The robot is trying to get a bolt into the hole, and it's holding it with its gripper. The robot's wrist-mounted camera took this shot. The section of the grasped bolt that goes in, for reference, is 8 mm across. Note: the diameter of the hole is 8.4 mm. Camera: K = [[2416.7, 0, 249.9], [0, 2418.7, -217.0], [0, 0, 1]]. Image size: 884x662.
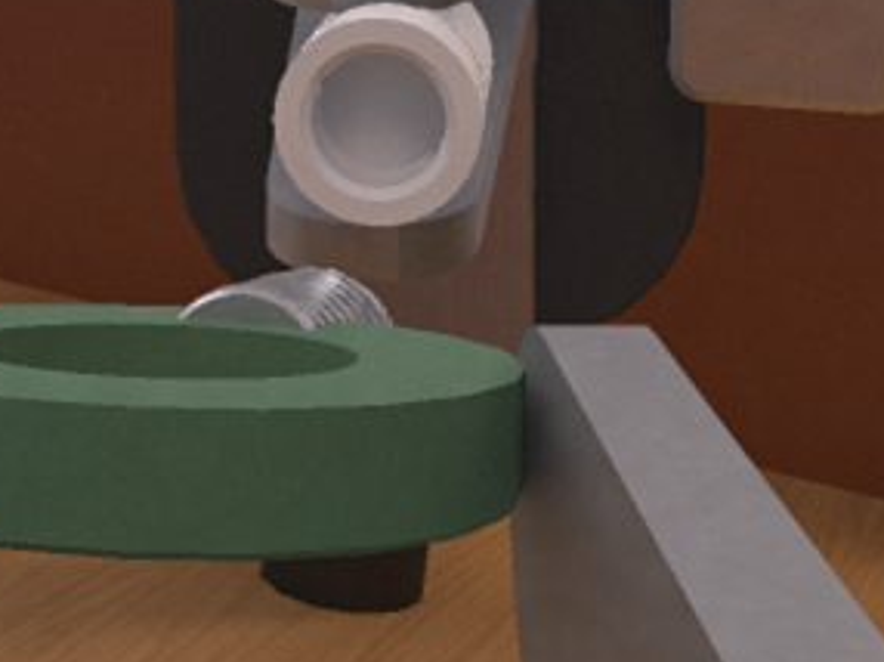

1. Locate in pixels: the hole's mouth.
[377, 122]
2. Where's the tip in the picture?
[318, 356]
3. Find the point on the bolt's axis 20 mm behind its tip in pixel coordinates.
[146, 418]
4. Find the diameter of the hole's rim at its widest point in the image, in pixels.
137 px
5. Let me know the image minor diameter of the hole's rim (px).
134 px
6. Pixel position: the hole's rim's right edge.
[445, 123]
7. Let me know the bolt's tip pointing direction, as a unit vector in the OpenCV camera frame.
[0.34, 0.11, 0.93]
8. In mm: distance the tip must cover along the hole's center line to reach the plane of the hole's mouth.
Unclear from nearly end-on: roughly 27 to 43 mm. A side view would help.
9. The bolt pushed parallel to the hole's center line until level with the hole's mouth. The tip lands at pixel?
[380, 185]
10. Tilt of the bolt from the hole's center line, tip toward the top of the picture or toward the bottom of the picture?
Down
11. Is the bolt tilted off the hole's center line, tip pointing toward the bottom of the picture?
Yes
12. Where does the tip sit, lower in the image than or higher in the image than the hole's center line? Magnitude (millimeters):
Lower, 3.9 mm
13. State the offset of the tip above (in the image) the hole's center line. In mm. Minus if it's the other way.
-3.9
